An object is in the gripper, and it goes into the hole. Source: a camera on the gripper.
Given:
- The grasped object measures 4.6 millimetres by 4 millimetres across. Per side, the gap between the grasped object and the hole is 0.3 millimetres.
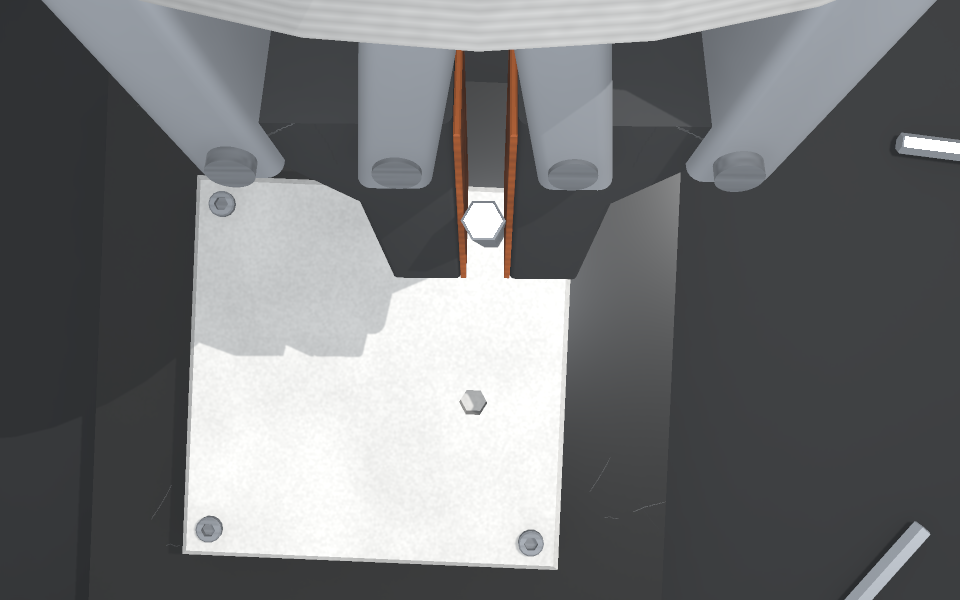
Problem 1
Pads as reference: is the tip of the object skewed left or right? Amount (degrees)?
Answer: Right, 1 deg
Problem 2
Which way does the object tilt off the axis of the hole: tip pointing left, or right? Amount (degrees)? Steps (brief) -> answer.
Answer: Tip at (491, 235)
50 mm back along its center line: (485, 225)
If it were straight, that would be at (492, 215)
The difference has a component of 6.5 px left
At about 8.41 px/mm, that's 6.5 / 8.41 = 0.8 mm
Its rear end leans asin(0.8 / 50) = 1° that way, so its tip points right
Final answer: Right, 1 deg
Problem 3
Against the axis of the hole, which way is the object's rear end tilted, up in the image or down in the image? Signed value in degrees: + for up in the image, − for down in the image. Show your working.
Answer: Tip at (491, 235)
50 mm back along its center line: (485, 225)
If it were straight, that would be at (492, 215)
The difference has a component of 10.2 px down in the image
At about 8.42 px/mm, that's 10.2 / 8.42 = 1.2 mm
Its rear end leans asin(1.2 / 50) = 1° that way, so its tip points up in the image
Final answer: -1
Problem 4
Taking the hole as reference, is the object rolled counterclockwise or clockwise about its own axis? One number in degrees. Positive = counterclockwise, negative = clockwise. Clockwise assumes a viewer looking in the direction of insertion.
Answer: 2
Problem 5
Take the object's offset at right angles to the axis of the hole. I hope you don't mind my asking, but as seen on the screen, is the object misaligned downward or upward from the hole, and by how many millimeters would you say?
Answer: Upward, 31.2 mm
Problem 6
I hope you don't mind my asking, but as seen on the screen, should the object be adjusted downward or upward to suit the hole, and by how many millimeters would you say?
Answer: Downward, 31.2 mm
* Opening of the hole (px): (473, 402)
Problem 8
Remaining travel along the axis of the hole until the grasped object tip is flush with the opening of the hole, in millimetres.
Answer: Hard to tell from nearly end-on: probably 7 to 25 mm. A look from the side would settle it.
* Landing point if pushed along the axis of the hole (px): (491, 240)
